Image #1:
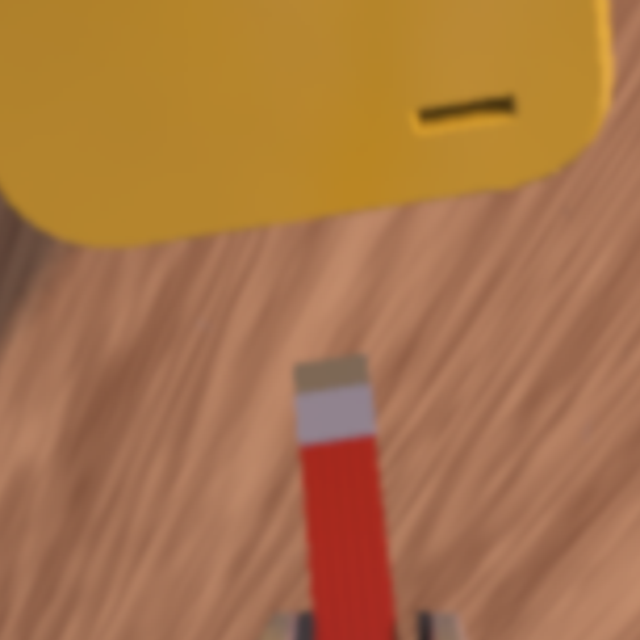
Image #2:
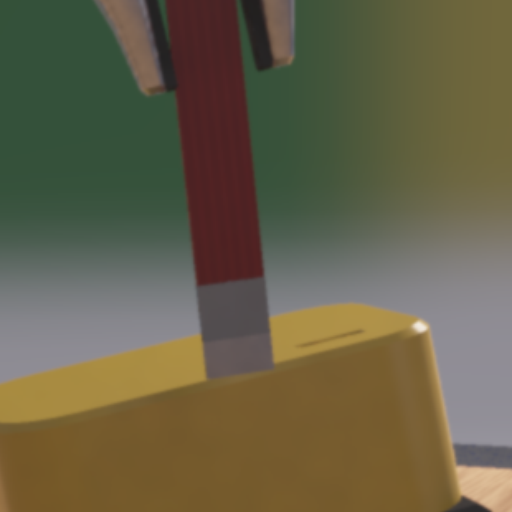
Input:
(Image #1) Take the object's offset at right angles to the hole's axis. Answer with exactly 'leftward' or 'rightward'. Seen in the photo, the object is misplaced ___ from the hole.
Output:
leftward

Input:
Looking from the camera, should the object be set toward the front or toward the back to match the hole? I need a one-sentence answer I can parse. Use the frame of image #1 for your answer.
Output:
It should be set toward the front.

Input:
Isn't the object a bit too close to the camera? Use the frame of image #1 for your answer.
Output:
No

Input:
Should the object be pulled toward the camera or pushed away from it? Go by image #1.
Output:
pulled

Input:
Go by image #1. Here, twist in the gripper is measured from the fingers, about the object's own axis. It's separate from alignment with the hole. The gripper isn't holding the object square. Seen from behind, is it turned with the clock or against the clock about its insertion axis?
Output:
It's turned against the clock.

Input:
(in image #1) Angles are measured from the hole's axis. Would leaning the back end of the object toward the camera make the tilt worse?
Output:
No

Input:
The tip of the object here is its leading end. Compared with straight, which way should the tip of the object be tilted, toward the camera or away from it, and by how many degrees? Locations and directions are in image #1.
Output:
Away from the camera, 5°

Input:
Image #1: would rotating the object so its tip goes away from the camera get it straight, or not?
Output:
yes

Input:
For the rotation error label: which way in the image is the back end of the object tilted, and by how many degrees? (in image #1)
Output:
Right, 5°

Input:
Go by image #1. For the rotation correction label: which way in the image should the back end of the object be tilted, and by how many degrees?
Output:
Left, 5°
